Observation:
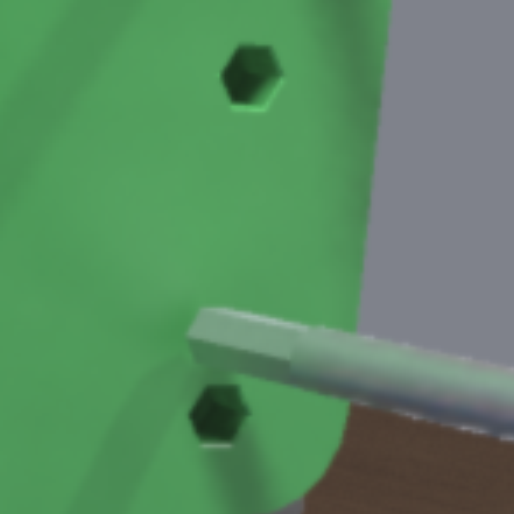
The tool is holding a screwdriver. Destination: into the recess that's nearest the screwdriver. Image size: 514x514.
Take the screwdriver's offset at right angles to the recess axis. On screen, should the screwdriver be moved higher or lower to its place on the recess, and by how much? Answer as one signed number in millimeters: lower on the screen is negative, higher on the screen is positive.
-5 mm

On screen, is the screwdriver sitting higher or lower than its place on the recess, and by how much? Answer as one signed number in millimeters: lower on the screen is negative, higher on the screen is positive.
+5 mm

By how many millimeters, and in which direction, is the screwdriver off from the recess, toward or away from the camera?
4 mm toward the camera

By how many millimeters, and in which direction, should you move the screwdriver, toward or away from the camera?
4 mm away from the camera

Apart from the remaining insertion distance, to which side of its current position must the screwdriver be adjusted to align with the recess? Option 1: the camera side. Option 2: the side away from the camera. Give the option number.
2

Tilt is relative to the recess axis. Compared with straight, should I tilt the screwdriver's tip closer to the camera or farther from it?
Farther from the camera.

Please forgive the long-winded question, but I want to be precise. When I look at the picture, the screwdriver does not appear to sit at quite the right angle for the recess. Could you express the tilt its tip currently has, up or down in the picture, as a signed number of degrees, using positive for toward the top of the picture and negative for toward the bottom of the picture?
-5°
